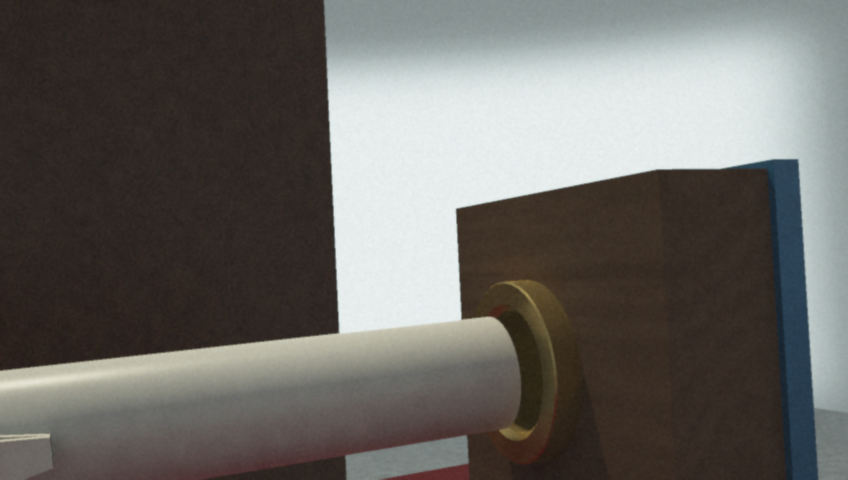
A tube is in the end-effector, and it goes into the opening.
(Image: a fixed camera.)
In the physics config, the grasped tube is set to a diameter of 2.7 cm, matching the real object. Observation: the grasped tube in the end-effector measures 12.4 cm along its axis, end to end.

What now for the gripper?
It's lined up and straight, so slide it straight in.
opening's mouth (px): (508, 372)
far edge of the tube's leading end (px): (471, 374)
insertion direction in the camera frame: [0.92, -0.04, 0.39]
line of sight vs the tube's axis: 65 degrees
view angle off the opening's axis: 62 degrees
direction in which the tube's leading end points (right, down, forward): [0.93, -0.07, 0.37]
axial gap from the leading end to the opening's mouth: 4.0 mm
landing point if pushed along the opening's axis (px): (508, 371)
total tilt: 2 degrees
